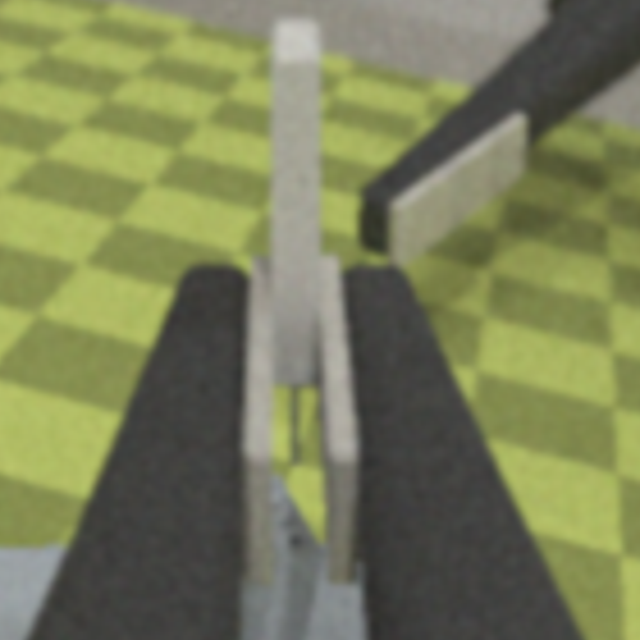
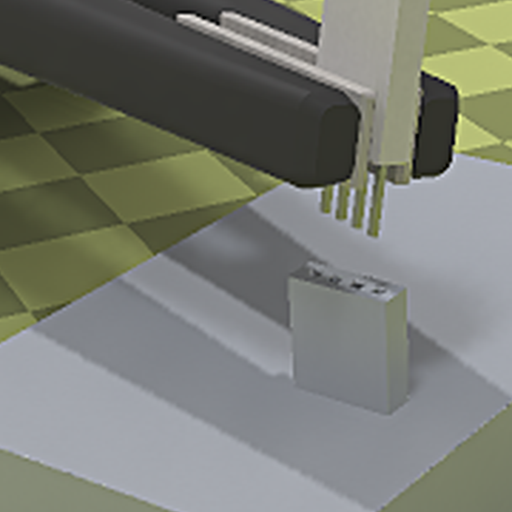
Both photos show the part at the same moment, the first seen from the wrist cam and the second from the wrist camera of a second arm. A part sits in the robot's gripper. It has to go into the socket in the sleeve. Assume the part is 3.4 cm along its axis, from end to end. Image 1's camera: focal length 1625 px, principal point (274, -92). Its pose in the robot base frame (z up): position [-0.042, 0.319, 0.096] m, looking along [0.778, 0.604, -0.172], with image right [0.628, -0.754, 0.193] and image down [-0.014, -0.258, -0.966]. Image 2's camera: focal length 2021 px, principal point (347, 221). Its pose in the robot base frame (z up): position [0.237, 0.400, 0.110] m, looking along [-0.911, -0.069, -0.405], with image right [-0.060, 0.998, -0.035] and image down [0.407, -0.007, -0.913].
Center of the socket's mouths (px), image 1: (280, 513)
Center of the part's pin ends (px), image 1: (294, 439)
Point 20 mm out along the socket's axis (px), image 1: (328, 287)
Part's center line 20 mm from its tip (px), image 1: (295, 206)
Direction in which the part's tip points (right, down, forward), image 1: [0.00, 0.98, 0.18]
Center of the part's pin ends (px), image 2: (348, 223)
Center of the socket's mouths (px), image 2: (346, 281)
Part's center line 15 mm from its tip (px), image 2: (367, 70)
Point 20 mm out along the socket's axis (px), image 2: (339, 87)
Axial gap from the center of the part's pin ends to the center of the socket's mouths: 0.0064 m
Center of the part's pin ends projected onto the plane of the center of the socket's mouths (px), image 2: (350, 283)
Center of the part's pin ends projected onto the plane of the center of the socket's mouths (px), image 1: (279, 509)
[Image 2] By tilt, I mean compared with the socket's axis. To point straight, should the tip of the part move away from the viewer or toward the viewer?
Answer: away
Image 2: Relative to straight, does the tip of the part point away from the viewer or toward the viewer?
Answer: toward
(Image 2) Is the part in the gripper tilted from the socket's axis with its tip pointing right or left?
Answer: Left
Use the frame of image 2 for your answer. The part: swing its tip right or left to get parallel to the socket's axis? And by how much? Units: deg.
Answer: Right, 8.8°
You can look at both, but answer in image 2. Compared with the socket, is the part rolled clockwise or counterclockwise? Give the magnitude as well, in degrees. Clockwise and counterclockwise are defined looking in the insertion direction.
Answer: Clockwise, 18.8°
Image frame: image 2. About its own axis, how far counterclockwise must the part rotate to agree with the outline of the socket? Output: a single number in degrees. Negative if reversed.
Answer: 18.8
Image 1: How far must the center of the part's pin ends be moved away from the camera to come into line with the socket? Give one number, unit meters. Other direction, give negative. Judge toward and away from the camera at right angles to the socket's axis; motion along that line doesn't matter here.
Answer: -0.0006
